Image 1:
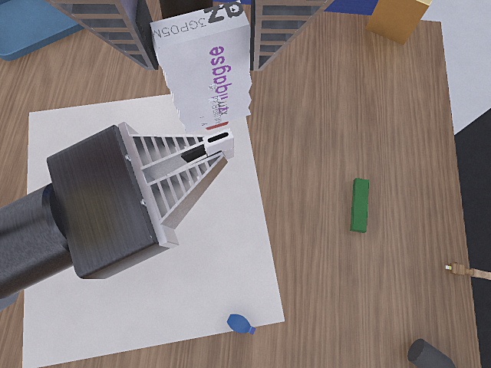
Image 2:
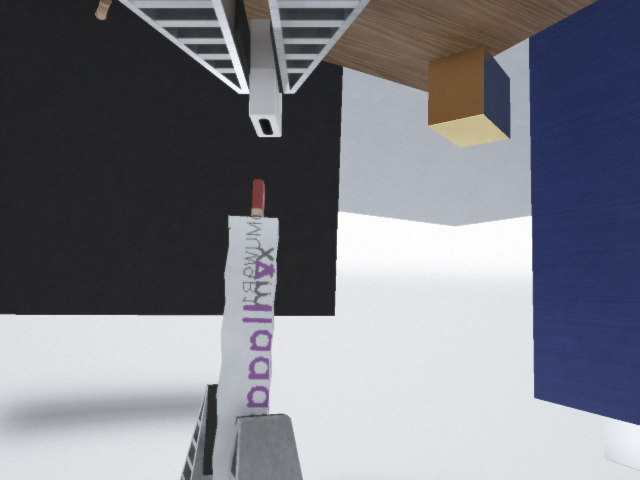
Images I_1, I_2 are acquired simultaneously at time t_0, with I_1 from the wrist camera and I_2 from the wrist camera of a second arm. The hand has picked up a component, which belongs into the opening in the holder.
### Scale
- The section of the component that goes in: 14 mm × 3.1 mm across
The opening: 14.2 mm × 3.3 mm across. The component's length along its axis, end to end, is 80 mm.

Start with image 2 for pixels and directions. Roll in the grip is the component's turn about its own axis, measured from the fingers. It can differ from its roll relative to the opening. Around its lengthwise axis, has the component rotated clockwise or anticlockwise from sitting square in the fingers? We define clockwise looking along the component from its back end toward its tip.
Anticlockwise
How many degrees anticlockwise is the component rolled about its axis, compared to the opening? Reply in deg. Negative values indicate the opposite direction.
-5
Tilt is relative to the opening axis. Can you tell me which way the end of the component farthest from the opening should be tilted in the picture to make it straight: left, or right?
Right
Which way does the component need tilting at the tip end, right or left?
Left
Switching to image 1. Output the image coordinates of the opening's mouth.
[218, 137]
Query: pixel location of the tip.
[216, 125]
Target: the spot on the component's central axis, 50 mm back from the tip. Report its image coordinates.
[208, 73]
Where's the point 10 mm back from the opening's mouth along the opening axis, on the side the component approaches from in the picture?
[216, 129]
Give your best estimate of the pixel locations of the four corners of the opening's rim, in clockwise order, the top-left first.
[206, 139], [227, 131], [229, 135], [208, 143]
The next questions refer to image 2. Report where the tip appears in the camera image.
[259, 185]
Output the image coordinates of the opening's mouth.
[266, 127]
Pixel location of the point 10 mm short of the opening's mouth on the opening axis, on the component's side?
[265, 158]
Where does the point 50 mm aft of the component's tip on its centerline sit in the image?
[249, 353]
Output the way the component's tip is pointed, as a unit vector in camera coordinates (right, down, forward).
[0.04, -0.99, 0.13]
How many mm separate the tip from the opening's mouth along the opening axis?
18.2 mm
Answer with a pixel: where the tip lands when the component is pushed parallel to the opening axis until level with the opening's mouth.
[260, 127]
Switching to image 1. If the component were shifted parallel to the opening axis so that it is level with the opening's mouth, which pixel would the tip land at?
[218, 139]
